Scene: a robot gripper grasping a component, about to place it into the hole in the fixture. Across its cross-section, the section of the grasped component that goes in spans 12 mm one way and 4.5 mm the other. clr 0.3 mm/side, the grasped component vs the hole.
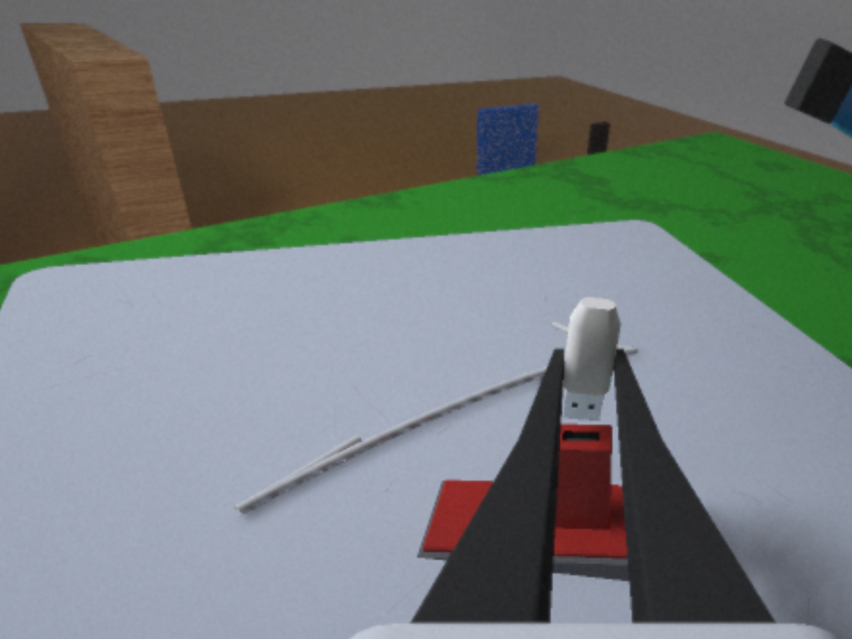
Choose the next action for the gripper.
Swing the component's tail end 7.5 degrees left, pivoting on its tip. Roll it 2.9 degrees clockwise, as seen from its tail end. Move the component 0.8 mm towards the camera. Then slide it straight in.
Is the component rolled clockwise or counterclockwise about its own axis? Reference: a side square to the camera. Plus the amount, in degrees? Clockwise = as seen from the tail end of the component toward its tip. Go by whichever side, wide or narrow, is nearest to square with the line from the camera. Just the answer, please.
Counterclockwise, 5.0 degrees
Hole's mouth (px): (581, 436)
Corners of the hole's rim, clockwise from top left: (563, 430), (600, 431), (599, 441), (561, 440)
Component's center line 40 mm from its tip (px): (597, 307)
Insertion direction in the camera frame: [0.01, 0.83, 0.56]
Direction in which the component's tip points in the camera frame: [-0.12, 0.83, 0.54]
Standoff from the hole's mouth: 8.0 mm
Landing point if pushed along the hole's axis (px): (581, 434)
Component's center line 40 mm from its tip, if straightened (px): (579, 307)
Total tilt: 7.6 degrees
